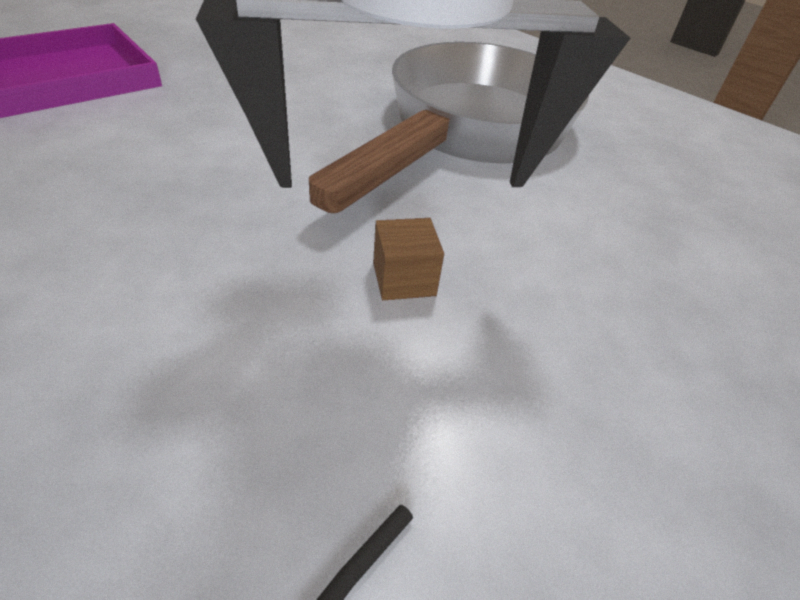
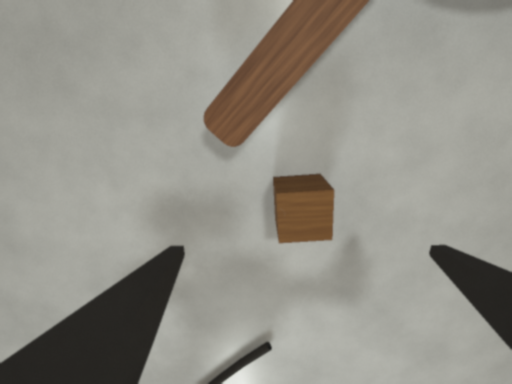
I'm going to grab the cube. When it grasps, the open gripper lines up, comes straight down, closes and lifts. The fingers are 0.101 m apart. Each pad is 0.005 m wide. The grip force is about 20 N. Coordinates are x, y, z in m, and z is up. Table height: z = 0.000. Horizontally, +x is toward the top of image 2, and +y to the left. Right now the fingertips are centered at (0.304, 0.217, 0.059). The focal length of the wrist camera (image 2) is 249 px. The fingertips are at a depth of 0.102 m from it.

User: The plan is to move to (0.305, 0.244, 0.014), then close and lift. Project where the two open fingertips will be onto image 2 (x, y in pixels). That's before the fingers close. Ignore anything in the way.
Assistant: (159, 204) and (333, 203)

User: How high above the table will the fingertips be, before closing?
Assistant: 0.014 m

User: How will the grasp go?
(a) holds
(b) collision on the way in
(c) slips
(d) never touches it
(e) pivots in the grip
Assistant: a
